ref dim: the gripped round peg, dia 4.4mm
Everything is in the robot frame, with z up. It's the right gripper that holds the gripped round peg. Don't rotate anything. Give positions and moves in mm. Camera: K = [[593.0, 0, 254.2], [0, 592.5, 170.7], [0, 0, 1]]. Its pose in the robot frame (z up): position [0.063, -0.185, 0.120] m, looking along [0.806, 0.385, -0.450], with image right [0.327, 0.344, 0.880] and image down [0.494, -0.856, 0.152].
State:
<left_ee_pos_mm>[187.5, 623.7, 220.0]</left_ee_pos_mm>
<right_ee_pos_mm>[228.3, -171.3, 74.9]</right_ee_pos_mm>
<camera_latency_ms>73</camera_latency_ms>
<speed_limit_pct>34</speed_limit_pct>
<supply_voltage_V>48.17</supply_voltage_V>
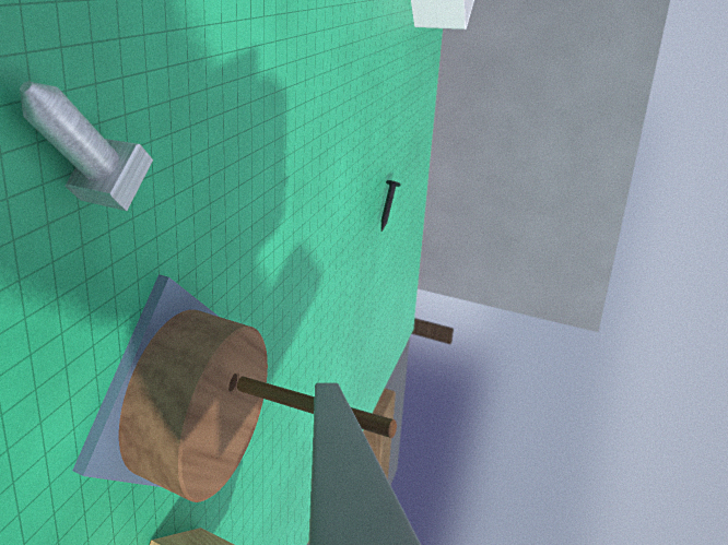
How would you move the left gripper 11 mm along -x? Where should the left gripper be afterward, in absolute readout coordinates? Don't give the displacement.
[176.5, 623.7, 220.0]
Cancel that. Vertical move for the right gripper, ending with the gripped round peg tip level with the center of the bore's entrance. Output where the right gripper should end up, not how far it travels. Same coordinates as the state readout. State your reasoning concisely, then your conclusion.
Now at [228.3, -171.3, 74.9]
Move by [0.0, 0.0, -7.1]
x: 228.3 + 0.0 = 228.3
y: -171.3 + 0.0 = -171.3
z: 74.9 - 7.1 = 67.8
Answer: [228.3, -171.3, 67.8]
